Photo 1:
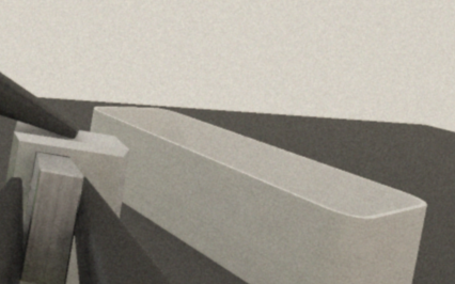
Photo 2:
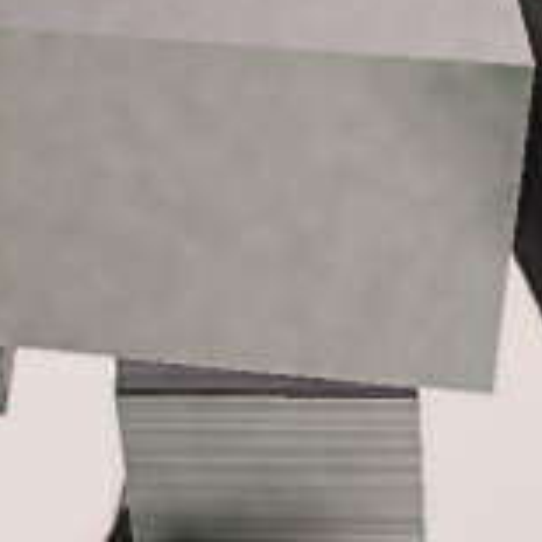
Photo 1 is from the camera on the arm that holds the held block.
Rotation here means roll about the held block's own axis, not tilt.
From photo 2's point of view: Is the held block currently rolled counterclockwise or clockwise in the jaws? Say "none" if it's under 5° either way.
counterclockwise

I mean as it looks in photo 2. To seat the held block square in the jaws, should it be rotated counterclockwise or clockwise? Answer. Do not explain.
clockwise

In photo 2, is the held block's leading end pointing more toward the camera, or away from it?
toward

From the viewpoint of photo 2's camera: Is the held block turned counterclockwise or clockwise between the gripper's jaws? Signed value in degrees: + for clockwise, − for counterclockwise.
-11

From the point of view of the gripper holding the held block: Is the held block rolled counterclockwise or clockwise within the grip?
clockwise
